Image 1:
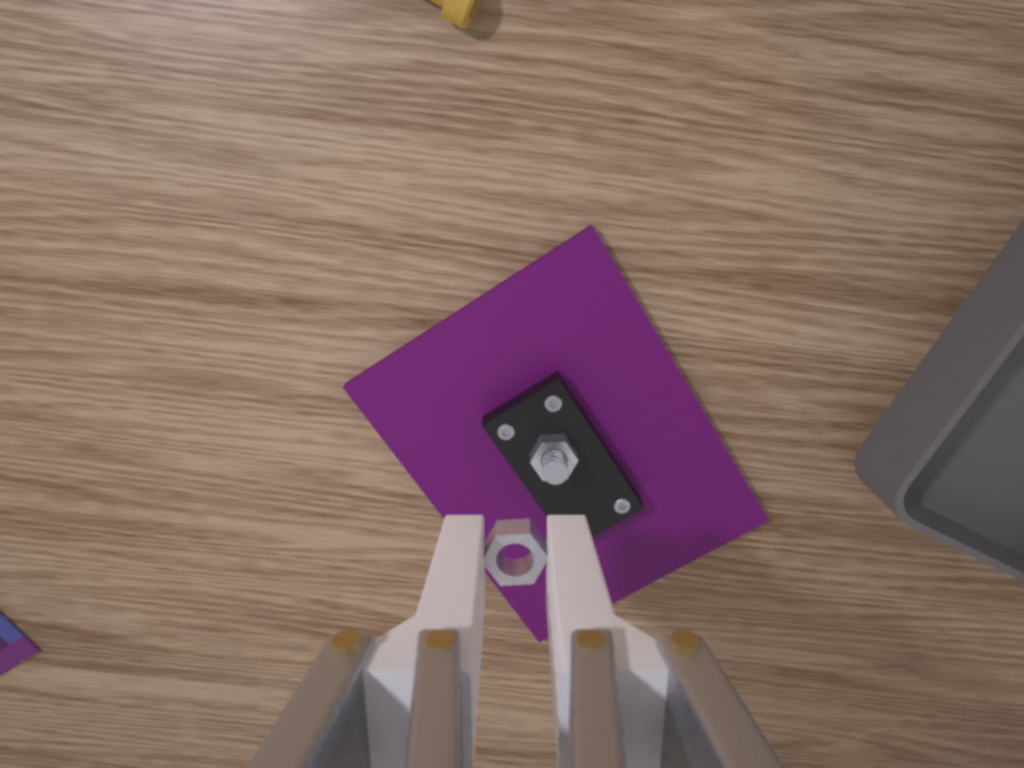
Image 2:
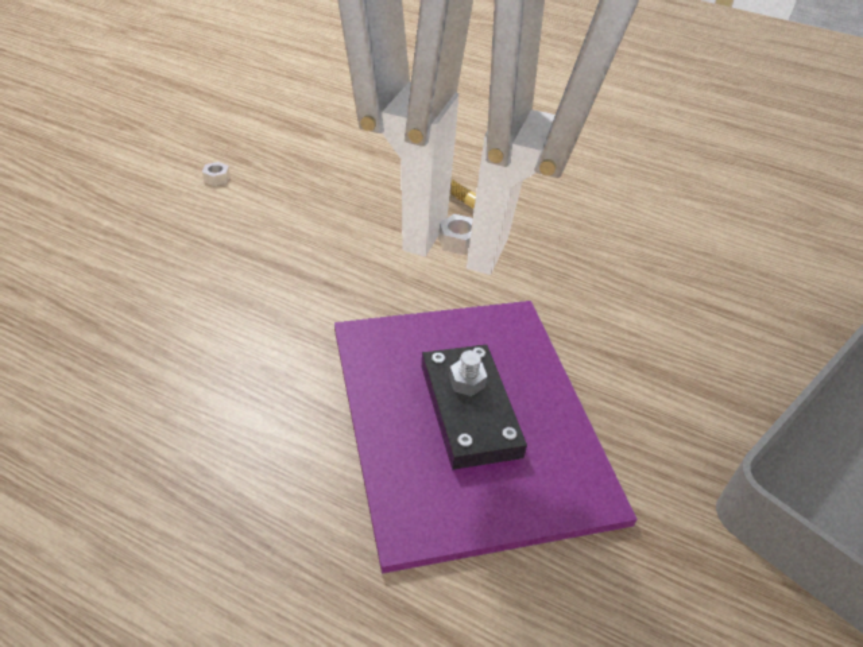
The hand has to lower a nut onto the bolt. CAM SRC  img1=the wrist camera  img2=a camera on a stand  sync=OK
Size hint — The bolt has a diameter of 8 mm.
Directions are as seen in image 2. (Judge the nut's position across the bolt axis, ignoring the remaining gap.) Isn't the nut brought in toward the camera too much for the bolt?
No
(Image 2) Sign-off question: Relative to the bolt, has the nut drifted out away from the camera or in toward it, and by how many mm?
Out away from the camera, 8.4 mm
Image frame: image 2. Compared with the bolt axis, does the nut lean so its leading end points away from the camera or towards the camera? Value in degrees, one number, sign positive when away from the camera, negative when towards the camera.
0
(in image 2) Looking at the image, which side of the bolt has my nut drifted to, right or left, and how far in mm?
Left, 10.4 mm
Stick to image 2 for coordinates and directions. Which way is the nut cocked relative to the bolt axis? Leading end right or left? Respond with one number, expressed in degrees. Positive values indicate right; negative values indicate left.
0
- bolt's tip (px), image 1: (555, 473)
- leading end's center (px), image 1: (515, 543)
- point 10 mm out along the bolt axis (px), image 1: (557, 489)
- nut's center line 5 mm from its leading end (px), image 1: (515, 555)
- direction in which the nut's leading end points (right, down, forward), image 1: [0.00, -0.32, 0.95]
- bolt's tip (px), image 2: (471, 357)
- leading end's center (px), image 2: (458, 242)
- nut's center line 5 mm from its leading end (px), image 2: (459, 231)
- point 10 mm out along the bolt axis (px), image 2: (473, 339)
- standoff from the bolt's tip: 47.7 mm
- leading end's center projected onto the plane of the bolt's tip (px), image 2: (446, 338)
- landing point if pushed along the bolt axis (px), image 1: (515, 455)
